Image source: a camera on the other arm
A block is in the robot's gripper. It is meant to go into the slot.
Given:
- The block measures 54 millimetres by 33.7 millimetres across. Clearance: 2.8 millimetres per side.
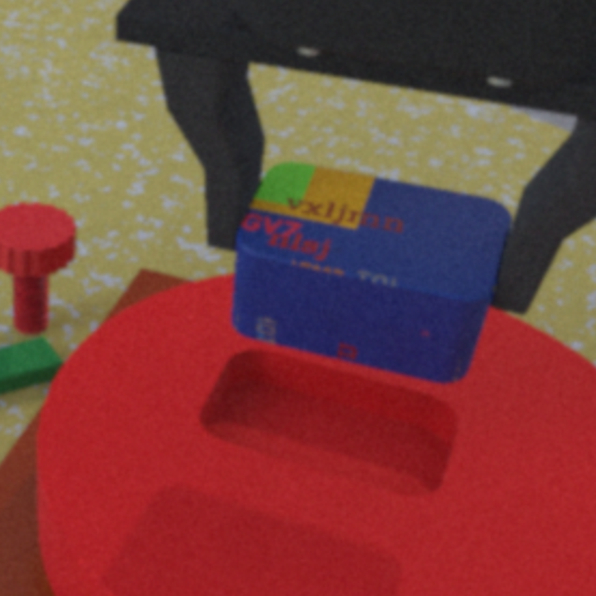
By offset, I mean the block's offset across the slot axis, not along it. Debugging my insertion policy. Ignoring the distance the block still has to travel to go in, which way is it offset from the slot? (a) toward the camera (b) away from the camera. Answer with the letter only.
b

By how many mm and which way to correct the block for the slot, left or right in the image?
0.8 mm left

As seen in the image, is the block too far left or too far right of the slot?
Too far right

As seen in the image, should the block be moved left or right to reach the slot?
Left

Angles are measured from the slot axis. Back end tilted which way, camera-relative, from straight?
Toward the camera.

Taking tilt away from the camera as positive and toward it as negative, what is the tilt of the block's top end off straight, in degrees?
-10.0°

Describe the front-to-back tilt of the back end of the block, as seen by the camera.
Leaning toward the camera

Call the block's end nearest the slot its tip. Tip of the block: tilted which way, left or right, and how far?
1.6° to the right

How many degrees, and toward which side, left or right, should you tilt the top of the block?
1.6 degrees, right
